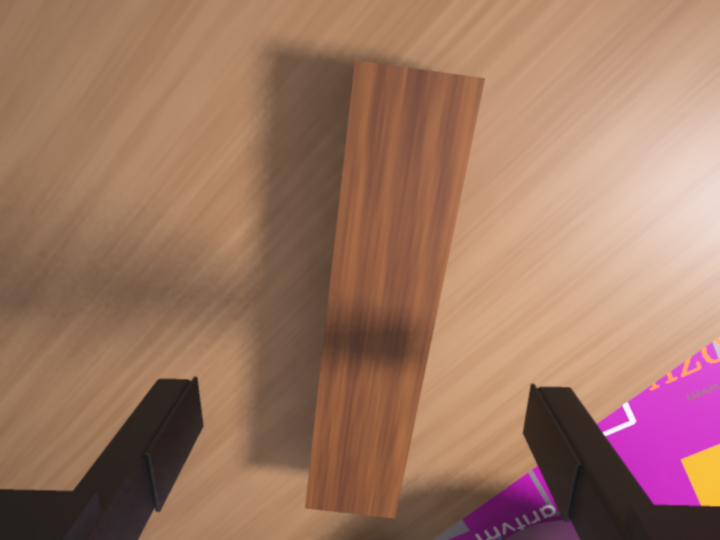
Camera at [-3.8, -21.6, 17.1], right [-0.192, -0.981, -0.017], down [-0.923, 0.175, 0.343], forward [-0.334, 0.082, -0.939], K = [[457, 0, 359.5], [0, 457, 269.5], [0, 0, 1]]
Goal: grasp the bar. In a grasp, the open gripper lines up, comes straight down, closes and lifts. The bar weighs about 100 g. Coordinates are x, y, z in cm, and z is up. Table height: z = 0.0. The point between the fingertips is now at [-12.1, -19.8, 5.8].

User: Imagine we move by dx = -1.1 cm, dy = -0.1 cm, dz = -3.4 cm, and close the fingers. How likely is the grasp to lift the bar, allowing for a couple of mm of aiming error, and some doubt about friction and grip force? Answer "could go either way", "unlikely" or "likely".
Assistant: could go either way
